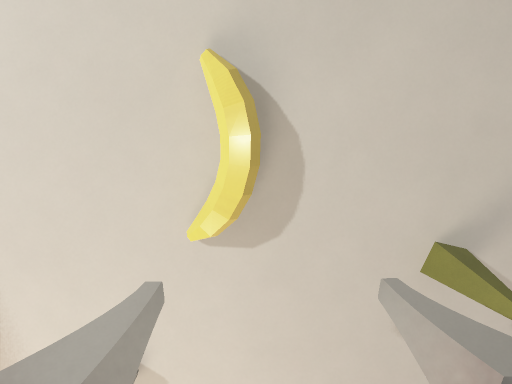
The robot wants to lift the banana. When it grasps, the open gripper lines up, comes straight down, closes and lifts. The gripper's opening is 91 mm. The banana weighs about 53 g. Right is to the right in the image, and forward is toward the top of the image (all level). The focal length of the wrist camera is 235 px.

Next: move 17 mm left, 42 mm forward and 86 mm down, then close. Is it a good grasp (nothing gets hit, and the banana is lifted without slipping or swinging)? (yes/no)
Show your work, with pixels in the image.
Open fingertips: [175, 160] and [301, 160]
Their height above the table: 8 mm
Way in: clear.
The fingers overlap it by 17 mm from their tips.
Width at the pads: 29 mm
Once gripped, the pads press on it about 5° from head-on.
Weight: about 53 g
Center of mass: [229, 160], 8 mm horizontally from the middle of where it's gripped
The pads can hold that.
Answer: yes

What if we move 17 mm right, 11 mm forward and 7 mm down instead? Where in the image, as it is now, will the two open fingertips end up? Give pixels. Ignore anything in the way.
[206, 258] and [412, 256]

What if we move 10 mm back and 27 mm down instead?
[183, 272] and [350, 270]

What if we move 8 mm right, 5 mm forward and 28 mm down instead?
[196, 247] and [366, 245]

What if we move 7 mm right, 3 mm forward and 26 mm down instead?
[194, 251] and [366, 249]

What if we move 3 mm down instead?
[165, 285] and [374, 282]

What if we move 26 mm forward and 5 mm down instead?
[160, 228] and [382, 227]

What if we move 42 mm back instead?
[173, 368] and [366, 363]
